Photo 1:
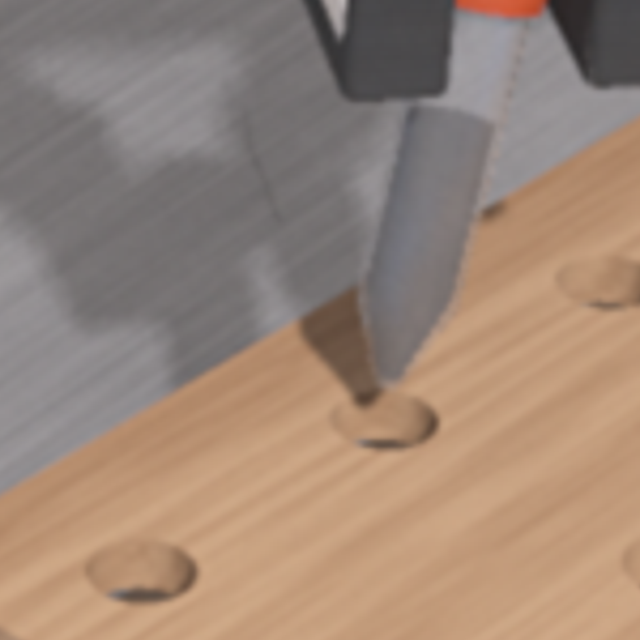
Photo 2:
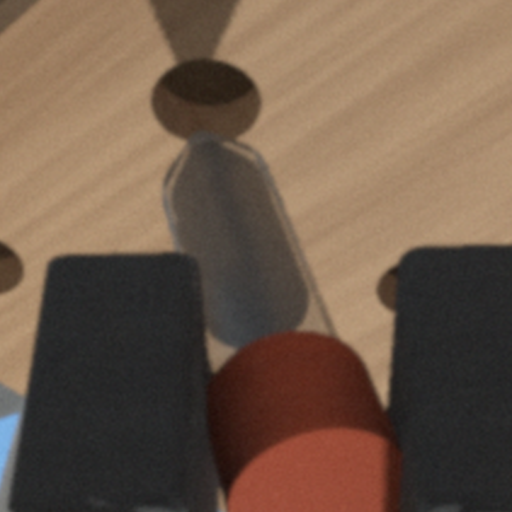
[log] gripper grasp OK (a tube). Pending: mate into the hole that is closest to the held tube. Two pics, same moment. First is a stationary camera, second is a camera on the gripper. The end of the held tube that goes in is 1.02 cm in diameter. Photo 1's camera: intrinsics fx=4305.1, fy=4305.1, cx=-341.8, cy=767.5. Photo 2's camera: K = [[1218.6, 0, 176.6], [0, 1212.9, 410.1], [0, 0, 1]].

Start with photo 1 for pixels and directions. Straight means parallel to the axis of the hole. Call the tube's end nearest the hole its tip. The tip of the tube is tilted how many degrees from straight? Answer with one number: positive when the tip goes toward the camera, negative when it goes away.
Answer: +17°

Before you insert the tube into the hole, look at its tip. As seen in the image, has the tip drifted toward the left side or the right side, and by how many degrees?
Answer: The left side, 9 degrees

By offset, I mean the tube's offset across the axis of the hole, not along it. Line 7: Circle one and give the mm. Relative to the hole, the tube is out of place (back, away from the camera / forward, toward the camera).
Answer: Forward, toward the camera, 0.8 mm

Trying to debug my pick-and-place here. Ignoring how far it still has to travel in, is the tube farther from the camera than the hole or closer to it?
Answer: Closer

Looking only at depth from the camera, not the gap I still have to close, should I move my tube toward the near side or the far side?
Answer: Toward the far side.
